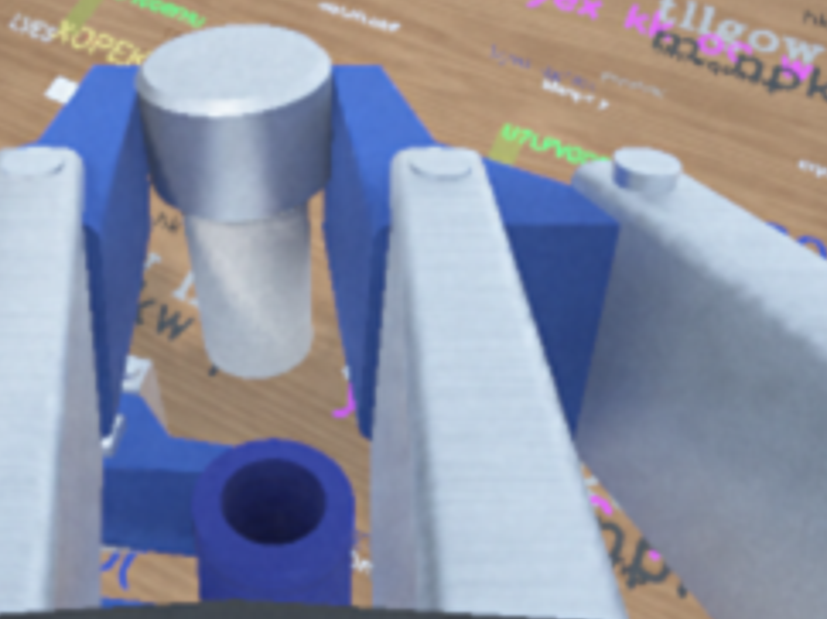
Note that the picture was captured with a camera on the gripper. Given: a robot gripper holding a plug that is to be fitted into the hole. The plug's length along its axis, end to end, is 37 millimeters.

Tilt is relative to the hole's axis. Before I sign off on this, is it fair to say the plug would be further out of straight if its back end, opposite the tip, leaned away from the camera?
No
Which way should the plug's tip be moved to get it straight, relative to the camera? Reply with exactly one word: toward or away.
toward
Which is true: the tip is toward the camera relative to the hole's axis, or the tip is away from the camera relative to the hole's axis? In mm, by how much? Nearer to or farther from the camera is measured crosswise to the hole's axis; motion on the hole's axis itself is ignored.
toward, 1.6 mm
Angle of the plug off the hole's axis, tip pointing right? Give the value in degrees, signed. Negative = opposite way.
3
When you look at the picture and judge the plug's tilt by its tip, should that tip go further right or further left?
The tip should go further left.
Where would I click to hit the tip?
[258, 338]
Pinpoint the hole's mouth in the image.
[273, 499]
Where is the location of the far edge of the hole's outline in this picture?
[272, 458]
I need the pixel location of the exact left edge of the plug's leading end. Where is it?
[205, 341]
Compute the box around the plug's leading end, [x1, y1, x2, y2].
[205, 303, 311, 378]
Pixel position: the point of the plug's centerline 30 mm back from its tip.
[237, 121]
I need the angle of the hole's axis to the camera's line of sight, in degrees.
41°
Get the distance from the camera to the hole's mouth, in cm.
13.0 cm
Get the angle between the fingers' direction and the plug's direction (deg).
85°
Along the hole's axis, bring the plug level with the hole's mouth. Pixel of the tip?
[263, 509]
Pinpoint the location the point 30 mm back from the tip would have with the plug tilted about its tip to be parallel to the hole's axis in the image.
[252, 113]
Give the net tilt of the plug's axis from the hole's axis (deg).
4°
